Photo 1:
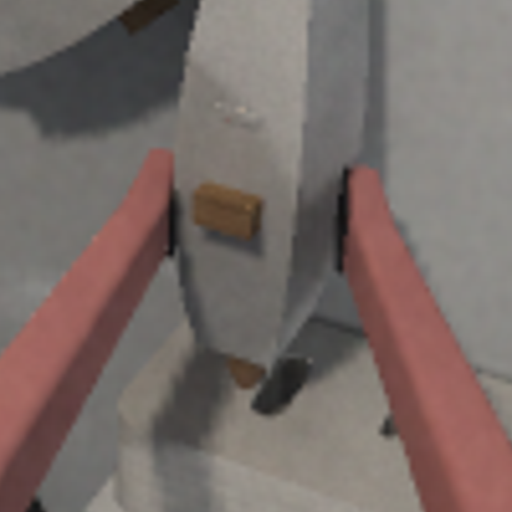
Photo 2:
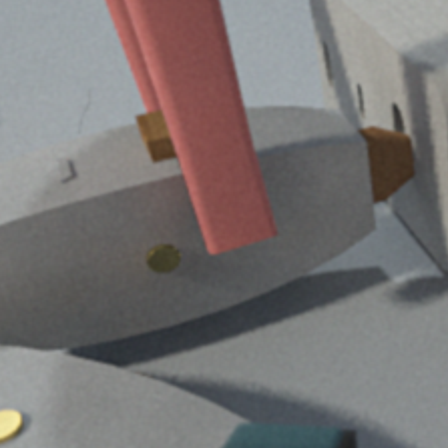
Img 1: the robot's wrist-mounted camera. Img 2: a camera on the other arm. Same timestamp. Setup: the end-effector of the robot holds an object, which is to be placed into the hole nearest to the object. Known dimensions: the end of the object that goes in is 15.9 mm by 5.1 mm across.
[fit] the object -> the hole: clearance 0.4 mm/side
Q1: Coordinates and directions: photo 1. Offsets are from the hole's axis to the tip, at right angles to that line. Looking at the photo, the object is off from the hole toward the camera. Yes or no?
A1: No
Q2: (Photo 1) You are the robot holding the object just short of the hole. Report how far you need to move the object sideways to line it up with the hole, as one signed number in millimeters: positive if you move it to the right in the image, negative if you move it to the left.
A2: +5 mm
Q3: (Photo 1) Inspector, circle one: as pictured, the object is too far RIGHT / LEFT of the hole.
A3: Left
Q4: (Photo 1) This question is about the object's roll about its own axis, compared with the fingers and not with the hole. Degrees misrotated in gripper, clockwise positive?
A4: +21.7°
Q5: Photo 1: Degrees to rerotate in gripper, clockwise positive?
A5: -21.7°
